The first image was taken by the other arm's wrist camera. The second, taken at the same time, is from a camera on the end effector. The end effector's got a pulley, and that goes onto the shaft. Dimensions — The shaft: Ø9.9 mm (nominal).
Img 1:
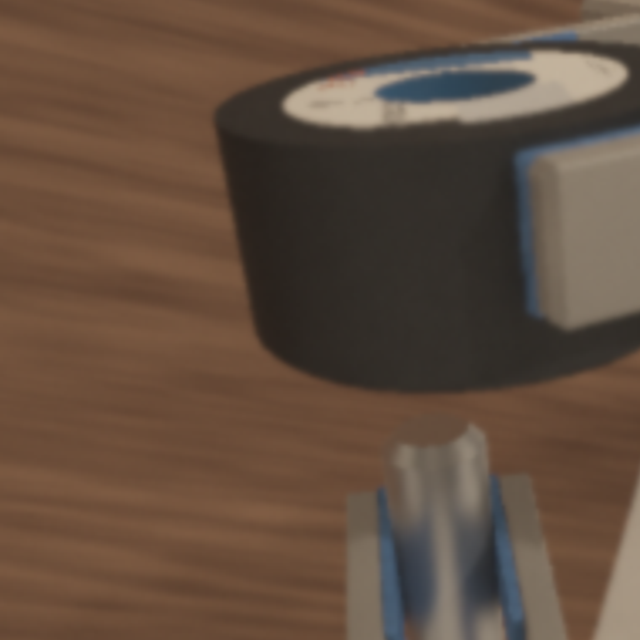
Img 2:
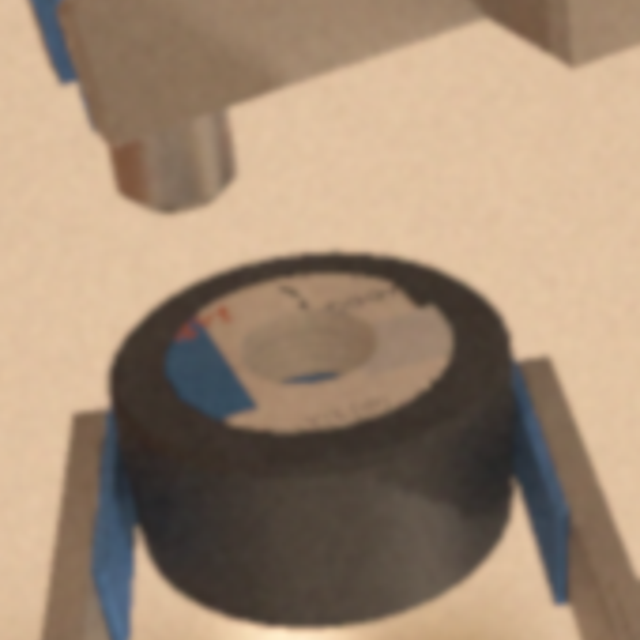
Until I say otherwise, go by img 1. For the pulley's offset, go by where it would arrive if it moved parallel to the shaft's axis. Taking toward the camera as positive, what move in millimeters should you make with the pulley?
-7.7 mm
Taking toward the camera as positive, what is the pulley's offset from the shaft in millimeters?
7.7 mm
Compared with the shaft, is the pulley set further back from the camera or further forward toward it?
Further forward
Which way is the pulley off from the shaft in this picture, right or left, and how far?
Right, 4.8 mm
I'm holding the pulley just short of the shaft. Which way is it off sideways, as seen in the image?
Right.
